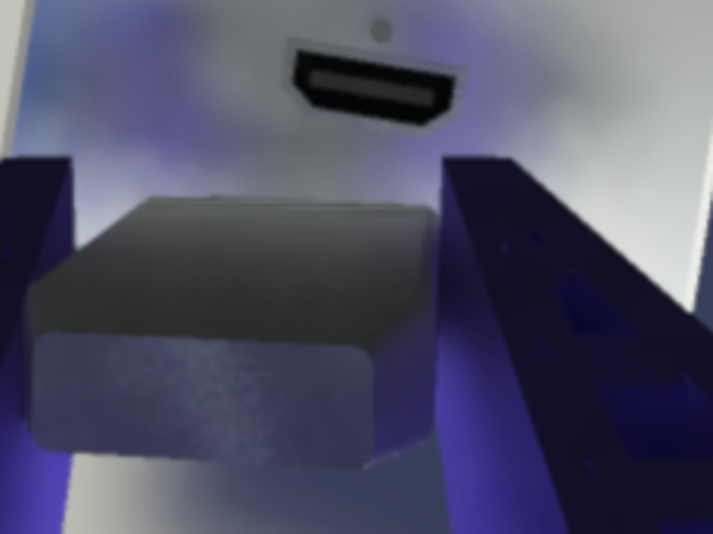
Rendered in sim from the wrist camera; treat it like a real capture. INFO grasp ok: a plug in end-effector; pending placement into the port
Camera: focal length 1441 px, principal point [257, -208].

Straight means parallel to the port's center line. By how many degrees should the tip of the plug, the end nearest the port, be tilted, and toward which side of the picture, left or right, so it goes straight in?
5.5° to the left
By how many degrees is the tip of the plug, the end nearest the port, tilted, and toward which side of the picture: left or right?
5.5° to the right
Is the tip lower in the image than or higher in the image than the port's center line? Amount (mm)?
Lower, 5.7 mm
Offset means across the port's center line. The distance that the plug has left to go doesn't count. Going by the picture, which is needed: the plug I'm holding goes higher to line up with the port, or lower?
higher
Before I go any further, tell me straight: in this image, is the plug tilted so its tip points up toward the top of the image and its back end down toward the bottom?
No
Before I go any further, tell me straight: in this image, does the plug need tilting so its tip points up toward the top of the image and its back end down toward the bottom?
Yes
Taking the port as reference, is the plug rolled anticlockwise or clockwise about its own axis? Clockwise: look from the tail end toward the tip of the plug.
Anticlockwise
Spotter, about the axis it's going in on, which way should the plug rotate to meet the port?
Clockwise
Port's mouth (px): [371, 89]
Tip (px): [302, 228]
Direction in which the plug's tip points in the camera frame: [0.14, 0.12, 0.98]
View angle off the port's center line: 12.0 degrees
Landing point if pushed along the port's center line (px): [305, 152]
